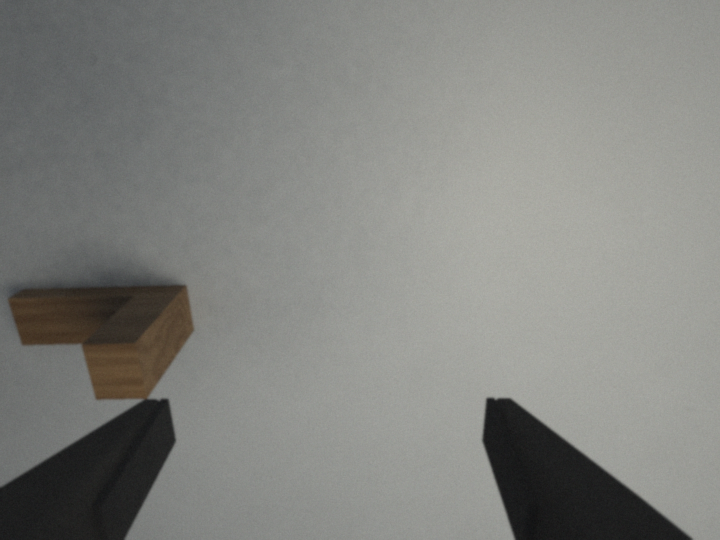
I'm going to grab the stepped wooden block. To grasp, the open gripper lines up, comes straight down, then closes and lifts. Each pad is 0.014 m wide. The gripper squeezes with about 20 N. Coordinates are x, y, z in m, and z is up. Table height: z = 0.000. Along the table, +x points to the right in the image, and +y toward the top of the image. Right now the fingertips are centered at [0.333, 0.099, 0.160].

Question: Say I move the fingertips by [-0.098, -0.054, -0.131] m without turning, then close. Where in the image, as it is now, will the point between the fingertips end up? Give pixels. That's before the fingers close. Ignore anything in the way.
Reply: [169, 347]

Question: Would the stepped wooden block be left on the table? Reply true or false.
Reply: false

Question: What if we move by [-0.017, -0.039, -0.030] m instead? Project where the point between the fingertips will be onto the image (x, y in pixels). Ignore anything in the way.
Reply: [287, 456]

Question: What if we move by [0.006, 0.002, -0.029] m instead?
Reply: [353, 354]

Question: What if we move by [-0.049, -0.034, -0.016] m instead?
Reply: [180, 473]

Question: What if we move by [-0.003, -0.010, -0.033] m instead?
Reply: [325, 379]

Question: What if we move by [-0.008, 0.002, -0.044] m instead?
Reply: [313, 330]

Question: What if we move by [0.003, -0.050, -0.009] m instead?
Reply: [344, 531]

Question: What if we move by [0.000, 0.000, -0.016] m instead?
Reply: [331, 383]
